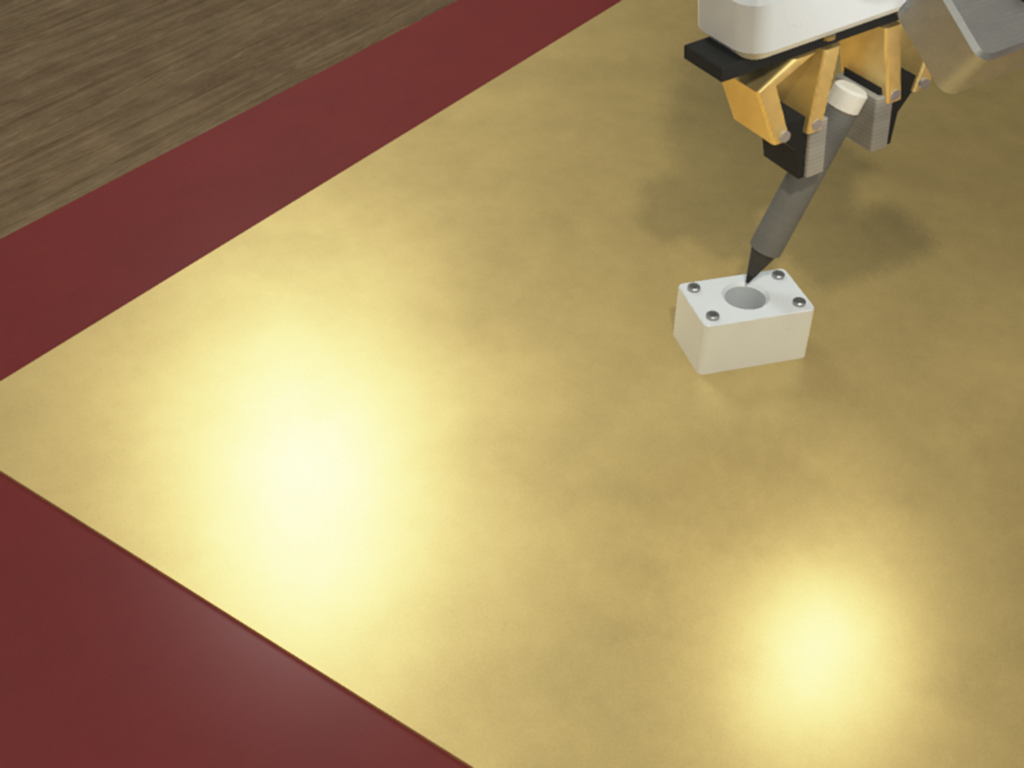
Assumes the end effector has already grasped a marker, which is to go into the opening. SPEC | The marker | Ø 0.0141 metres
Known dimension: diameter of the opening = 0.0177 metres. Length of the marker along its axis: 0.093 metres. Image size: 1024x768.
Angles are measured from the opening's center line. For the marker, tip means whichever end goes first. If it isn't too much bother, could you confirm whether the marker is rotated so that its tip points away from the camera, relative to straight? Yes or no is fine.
No

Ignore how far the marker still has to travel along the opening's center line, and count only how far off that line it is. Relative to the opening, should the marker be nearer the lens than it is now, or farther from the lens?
Nearer

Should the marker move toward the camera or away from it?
toward

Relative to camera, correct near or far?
Near

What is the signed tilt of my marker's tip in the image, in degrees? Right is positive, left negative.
-18°
